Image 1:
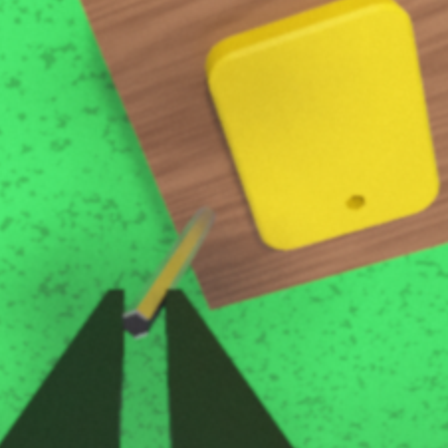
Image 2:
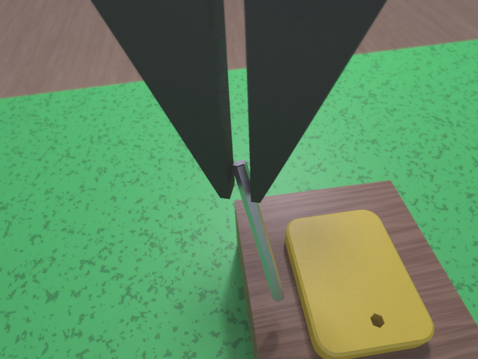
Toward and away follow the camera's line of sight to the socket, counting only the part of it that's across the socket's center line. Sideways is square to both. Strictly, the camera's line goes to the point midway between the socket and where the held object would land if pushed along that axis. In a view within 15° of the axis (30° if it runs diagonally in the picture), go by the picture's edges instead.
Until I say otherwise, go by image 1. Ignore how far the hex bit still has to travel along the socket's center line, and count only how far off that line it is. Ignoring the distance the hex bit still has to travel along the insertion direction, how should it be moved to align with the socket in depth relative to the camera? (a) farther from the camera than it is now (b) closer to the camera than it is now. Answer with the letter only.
a
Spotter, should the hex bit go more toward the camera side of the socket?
No
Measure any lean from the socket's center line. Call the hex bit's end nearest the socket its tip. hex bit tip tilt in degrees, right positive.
10
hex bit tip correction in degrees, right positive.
-10
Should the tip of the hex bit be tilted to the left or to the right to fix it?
The tip should be tilted to the left.
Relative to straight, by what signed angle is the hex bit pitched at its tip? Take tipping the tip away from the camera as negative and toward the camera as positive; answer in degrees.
-25°
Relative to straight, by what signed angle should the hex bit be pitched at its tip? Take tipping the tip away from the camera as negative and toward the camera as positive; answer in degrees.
+25°
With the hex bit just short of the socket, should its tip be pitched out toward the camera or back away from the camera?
Out toward the camera
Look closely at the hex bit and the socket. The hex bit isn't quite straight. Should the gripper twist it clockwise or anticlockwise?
anticlockwise
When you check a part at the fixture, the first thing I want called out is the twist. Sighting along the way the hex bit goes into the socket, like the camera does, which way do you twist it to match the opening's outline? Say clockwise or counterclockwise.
counterclockwise
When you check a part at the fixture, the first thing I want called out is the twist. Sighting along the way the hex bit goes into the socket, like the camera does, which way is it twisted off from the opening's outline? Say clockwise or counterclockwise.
clockwise
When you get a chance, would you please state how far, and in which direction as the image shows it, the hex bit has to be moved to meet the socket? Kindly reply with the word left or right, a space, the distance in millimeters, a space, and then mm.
right 35 mm
